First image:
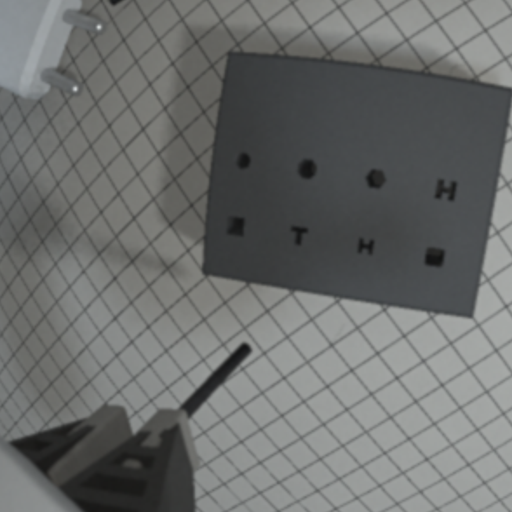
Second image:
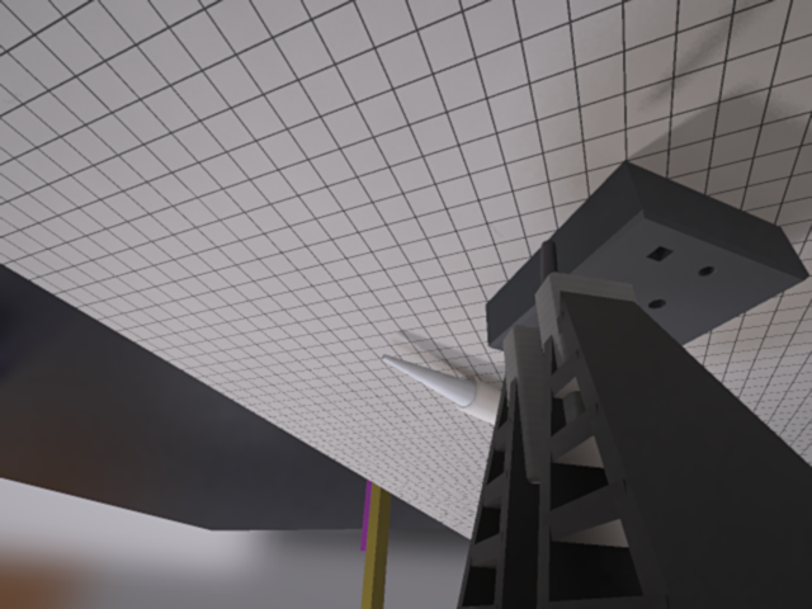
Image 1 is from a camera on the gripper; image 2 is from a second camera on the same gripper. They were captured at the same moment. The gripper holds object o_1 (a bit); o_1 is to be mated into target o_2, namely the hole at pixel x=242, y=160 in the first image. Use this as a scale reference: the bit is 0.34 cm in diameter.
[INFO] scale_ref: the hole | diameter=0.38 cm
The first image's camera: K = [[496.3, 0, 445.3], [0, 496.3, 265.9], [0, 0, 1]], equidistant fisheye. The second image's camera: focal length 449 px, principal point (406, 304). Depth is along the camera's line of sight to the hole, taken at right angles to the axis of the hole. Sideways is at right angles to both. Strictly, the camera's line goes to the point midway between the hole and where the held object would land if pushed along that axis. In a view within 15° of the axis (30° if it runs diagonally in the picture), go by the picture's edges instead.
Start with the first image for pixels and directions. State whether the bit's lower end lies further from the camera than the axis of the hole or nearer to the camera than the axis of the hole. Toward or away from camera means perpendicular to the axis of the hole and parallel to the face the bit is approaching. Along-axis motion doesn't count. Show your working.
The first image: leading end at (247, 347), hole at (242, 160)
The second image: leading end at (548, 245), hole at (707, 271)
Let g be the gap along the axis, d the offset away from the first image's camera, and s the offset downward in the first image
s ≈ 39.3 mm
In the first image it looks 0.6 mm out along the axis: 0.36 g + 0.83 d - 0.43 s = 0.6
In the second image it looks -17.0 mm out along the axis: 0.83 g - 0.5 d - 0.25 s = -17.0
Solving: g = 3.2 mm, d = 19.7 mm
So: Further

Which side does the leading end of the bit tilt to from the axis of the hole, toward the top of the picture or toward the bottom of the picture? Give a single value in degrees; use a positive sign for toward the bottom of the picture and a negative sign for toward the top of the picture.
-6

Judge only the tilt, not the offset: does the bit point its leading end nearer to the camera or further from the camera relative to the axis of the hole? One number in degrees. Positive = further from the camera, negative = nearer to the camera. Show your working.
If it were straight, the bit would be seen about 30° from end-on
It's seen about 53° from end-on
Its rear end leans 53 - 30 = 23° further from the camera, so its leading end points nearer to the camera
So: -23

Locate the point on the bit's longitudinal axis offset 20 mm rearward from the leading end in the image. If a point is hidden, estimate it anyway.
(197, 398)

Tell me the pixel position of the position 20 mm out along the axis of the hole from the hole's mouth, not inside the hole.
(206, 161)

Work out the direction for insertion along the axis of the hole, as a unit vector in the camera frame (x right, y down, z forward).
[-0.04, -0.21, 0.98]

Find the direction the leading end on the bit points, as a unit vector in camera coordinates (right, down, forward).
[0.27, -0.45, 0.85]

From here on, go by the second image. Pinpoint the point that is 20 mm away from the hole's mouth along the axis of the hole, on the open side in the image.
(736, 339)

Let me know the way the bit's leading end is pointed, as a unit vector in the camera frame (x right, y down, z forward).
[0.24, -0.53, 0.81]

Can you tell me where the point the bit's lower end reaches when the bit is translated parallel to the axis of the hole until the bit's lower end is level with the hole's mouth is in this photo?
(546, 236)

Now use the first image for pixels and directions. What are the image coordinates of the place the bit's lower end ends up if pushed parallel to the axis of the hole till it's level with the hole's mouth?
(251, 342)

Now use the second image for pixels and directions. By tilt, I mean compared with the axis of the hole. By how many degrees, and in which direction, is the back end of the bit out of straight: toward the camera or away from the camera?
24°, toward the camera

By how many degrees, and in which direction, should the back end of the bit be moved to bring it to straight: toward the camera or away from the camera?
24°, away from the camera
